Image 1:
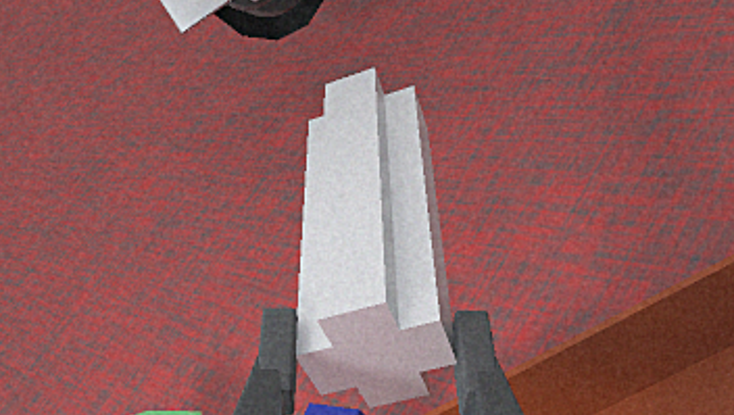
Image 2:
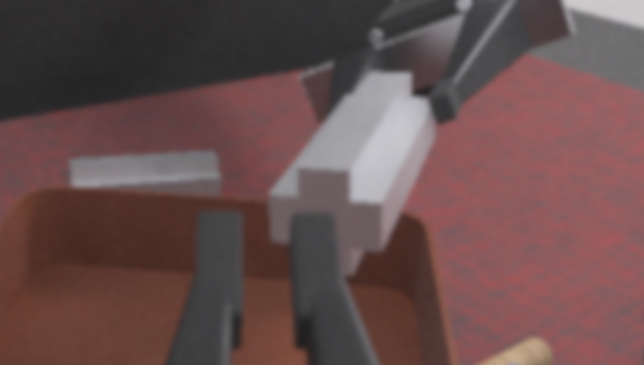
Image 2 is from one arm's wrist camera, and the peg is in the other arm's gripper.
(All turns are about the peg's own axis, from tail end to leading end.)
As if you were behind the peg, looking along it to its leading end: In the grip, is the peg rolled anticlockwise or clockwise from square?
Anticlockwise

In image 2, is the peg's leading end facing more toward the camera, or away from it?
Toward
